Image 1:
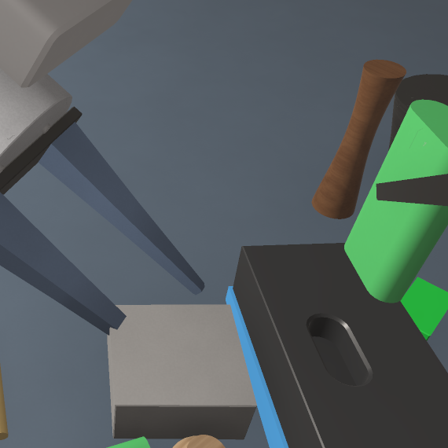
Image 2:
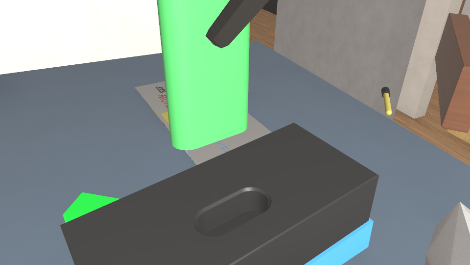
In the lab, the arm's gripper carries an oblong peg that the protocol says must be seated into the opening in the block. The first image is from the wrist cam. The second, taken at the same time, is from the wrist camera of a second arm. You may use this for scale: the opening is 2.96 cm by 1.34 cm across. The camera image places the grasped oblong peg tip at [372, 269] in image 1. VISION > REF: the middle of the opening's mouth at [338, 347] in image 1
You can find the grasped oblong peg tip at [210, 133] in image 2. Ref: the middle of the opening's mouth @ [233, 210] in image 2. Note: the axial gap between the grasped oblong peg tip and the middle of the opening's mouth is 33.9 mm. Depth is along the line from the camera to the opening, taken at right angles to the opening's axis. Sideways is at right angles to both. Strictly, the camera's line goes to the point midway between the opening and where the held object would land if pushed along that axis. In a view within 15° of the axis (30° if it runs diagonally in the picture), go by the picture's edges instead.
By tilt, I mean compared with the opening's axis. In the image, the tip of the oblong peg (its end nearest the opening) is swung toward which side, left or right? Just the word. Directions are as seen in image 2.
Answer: left
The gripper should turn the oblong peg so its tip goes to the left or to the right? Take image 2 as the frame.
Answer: So the tip goes to the right.
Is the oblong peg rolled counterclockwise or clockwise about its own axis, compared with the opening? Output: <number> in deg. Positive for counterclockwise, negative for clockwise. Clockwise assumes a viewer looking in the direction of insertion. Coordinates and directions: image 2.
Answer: 1
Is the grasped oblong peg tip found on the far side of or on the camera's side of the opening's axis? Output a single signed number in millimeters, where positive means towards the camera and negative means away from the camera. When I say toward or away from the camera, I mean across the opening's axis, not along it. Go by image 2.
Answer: -1.3
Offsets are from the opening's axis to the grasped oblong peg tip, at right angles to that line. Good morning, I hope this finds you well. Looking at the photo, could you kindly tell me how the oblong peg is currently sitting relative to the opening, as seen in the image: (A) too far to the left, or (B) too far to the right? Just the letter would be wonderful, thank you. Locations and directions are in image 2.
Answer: A
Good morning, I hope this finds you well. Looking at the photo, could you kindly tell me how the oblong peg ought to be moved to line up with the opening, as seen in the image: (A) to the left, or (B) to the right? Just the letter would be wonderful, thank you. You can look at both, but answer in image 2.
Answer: B
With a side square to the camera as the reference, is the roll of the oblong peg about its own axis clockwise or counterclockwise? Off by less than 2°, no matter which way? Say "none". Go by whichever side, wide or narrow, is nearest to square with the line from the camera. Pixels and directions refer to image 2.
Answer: Counterclockwise
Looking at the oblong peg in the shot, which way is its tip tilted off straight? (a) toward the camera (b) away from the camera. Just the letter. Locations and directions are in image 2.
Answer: a
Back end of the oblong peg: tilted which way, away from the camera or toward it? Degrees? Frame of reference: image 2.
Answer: Away from the camera, 4°
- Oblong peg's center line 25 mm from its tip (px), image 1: [402, 213]
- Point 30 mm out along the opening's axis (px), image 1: [362, 288]
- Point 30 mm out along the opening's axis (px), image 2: [229, 144]
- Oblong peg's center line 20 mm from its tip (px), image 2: [208, 74]
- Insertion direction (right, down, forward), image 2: [0.04, 0.83, 0.55]
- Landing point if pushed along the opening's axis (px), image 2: [217, 209]
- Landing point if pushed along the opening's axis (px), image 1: [344, 337]
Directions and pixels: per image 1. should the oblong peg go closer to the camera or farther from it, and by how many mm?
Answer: closer to the camera, 6.0 mm
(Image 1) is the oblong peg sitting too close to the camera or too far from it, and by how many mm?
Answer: too far from the camera, 6.0 mm
